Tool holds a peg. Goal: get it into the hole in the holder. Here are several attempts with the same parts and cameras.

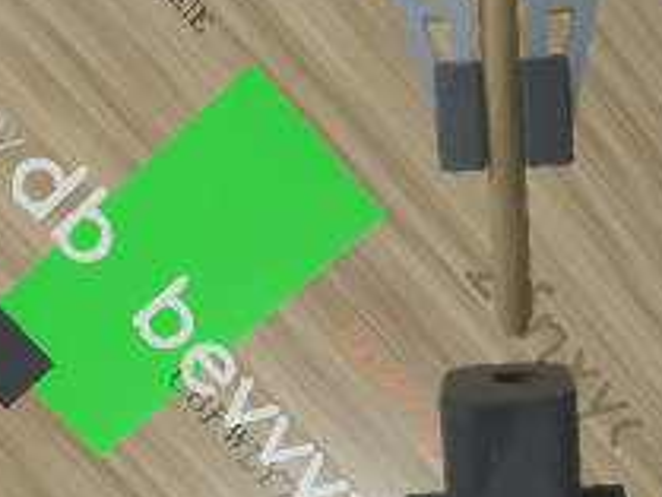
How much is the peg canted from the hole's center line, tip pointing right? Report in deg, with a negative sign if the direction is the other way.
0
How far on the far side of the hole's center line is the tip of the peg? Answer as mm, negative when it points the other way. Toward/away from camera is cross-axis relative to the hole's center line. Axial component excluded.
1
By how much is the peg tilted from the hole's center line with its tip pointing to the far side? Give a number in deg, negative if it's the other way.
0
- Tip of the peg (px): [515, 335]
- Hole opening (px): [517, 376]

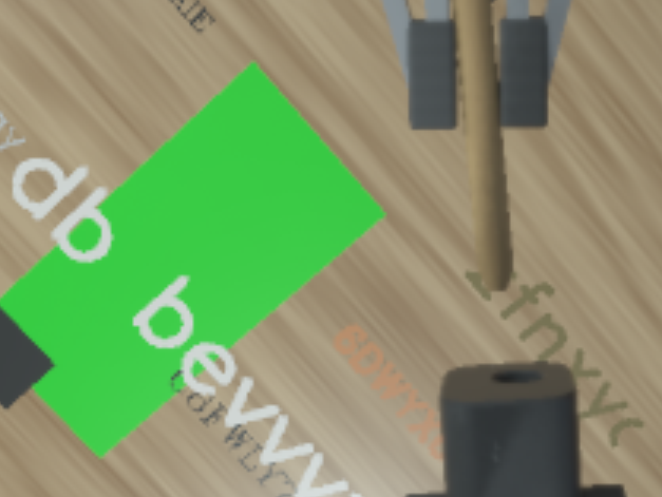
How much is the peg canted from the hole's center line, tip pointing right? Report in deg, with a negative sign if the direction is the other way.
2
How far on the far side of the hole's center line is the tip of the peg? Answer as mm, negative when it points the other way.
7
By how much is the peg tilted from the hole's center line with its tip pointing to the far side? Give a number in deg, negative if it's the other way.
7
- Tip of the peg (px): [497, 288]
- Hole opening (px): [517, 376]

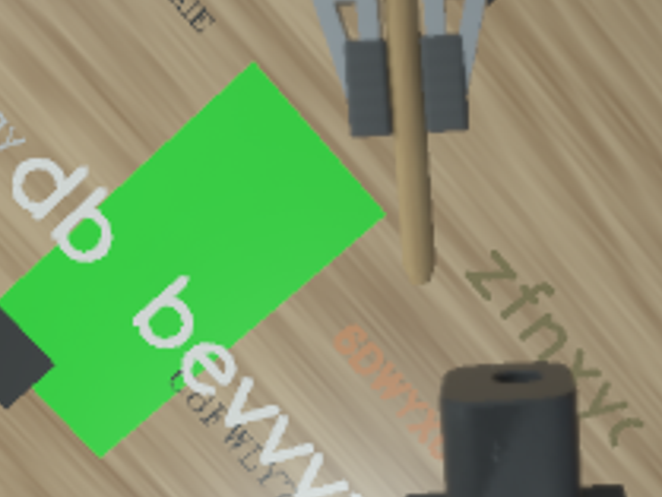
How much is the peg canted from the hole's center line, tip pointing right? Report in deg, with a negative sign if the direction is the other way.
0
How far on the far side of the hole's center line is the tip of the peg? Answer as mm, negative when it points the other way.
23
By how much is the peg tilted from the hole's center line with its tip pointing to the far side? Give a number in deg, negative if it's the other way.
0
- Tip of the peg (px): [420, 283]
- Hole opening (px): [517, 376]

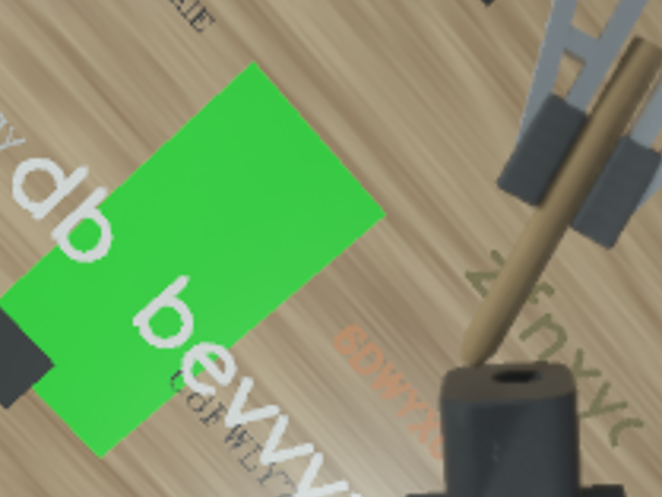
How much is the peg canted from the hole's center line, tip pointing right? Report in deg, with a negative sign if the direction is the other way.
-33
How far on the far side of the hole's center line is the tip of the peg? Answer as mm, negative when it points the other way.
0
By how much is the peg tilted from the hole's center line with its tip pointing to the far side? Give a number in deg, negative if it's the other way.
-2
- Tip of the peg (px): [469, 362]
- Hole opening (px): [517, 376]

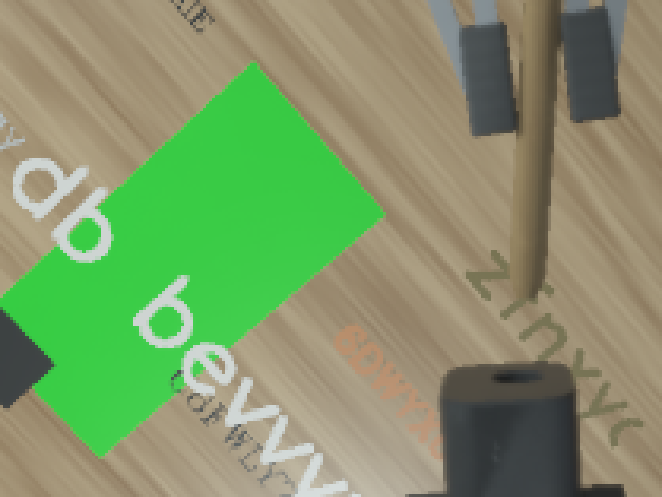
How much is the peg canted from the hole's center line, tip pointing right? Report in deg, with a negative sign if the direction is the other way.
-6
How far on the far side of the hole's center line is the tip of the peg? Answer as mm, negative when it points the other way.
2
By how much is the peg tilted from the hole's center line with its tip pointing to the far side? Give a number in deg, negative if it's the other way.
0
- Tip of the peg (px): [526, 297]
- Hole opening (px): [517, 376]

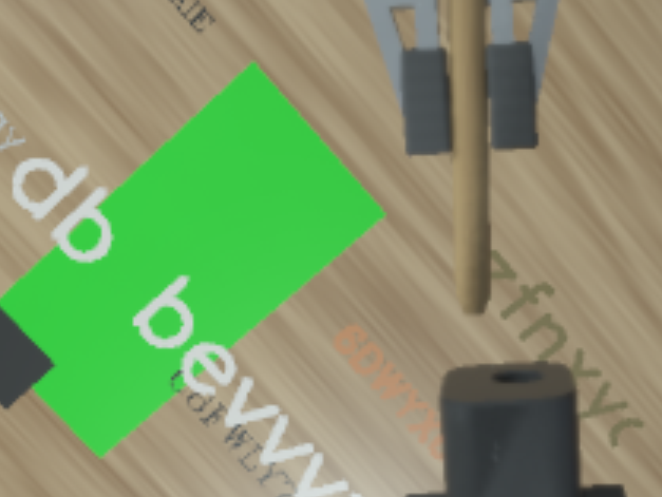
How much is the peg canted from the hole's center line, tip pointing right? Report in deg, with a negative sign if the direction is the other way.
-2
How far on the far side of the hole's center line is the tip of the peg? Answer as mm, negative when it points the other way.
7
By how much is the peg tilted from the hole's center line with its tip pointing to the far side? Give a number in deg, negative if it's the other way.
1
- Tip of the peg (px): [474, 313]
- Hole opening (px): [517, 376]

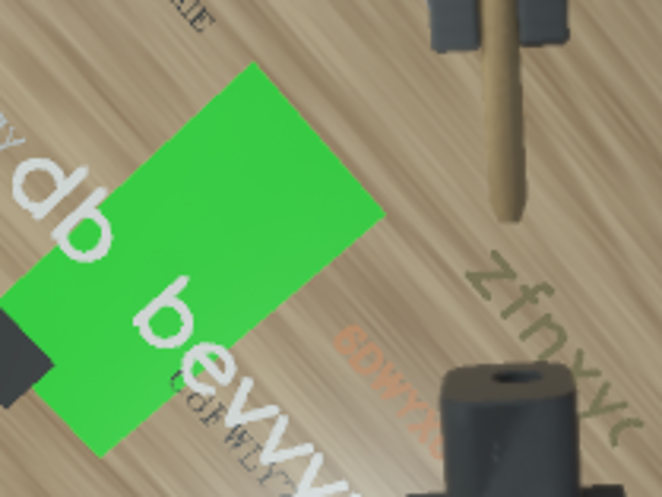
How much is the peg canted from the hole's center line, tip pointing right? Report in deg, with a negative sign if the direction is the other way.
0
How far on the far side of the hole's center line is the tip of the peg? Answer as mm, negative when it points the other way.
0
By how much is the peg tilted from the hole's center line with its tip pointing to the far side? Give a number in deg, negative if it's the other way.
0
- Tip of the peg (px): [509, 222]
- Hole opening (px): [517, 376]

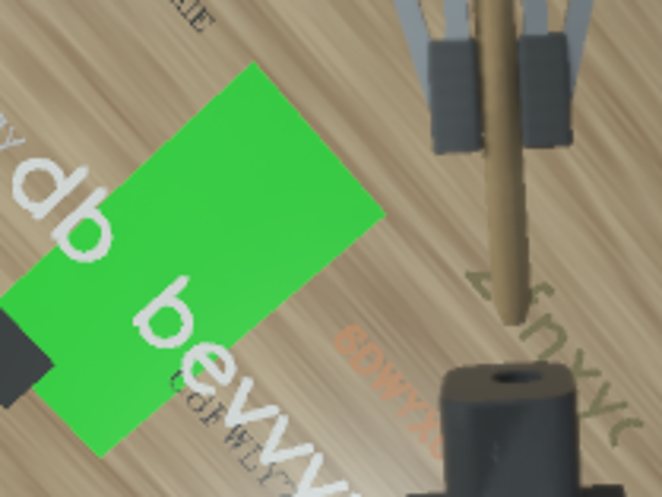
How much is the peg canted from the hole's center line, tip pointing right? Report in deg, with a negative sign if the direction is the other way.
0
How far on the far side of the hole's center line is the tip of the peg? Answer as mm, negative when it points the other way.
-5
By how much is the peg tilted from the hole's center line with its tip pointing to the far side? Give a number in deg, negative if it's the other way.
-1
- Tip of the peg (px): [514, 323]
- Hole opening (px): [517, 376]
